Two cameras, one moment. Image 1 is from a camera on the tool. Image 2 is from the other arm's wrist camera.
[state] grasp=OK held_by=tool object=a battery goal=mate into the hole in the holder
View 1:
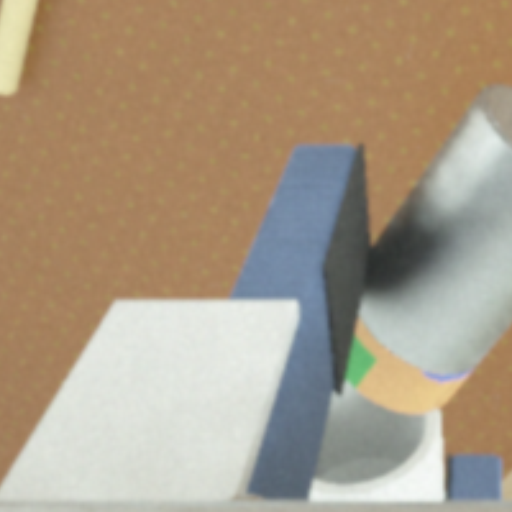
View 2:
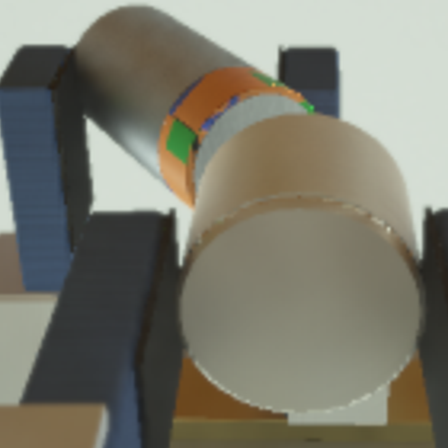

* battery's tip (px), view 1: (389, 351)
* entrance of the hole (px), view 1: (354, 424)
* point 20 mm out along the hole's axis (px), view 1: (345, 343)
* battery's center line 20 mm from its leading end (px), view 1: (448, 273)
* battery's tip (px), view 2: (257, 162)
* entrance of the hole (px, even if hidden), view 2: (302, 211)
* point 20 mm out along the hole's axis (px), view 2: (304, 156)
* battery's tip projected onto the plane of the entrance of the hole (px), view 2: (251, 213)
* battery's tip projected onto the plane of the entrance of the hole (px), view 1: (395, 425)
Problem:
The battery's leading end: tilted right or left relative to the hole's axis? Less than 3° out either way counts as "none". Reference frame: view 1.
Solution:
left
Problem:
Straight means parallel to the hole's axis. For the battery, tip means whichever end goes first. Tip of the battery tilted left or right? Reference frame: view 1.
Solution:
Left
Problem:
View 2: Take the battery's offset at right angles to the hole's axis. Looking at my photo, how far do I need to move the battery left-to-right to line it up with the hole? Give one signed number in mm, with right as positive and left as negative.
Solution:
+7.5 mm
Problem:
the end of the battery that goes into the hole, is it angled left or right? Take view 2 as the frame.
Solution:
right
